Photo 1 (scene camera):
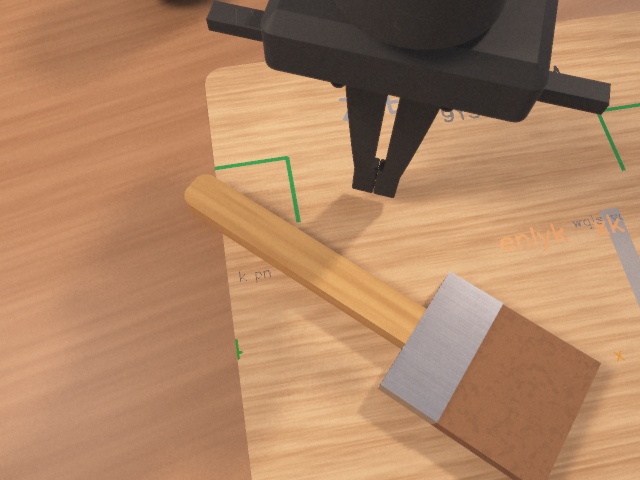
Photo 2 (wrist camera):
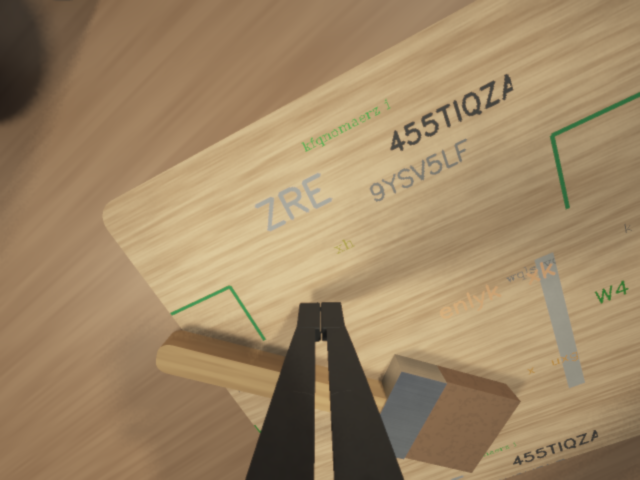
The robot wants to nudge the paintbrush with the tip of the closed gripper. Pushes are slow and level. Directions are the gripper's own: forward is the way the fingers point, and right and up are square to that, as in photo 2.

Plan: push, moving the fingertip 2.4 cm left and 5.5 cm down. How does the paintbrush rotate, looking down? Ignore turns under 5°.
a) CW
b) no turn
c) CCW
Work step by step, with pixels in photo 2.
The push goes from (320, 308) to (278, 396).
In photo 2, it goes mostly down.
The center of mass is at (377, 401).
The push's line passes left of the center of mass.
Pushing down, left of the center of mass, turns it counterclockwise.
Answer: c
